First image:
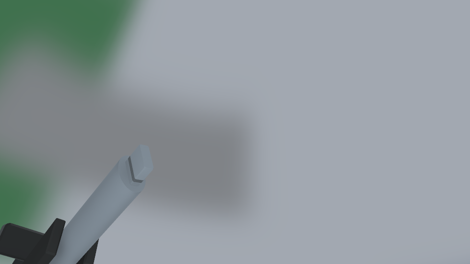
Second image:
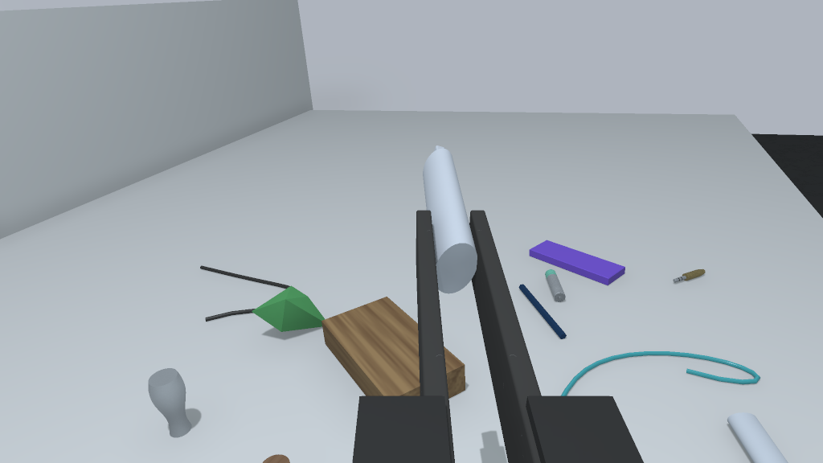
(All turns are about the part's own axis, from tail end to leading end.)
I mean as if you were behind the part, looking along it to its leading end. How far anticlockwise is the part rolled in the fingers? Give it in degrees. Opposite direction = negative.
-18
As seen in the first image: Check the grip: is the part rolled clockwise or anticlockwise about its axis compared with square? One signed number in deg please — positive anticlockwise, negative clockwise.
18
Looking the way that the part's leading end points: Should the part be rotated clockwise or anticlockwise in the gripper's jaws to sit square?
anticlockwise
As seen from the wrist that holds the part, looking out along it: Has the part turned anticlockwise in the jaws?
no
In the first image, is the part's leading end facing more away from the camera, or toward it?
toward
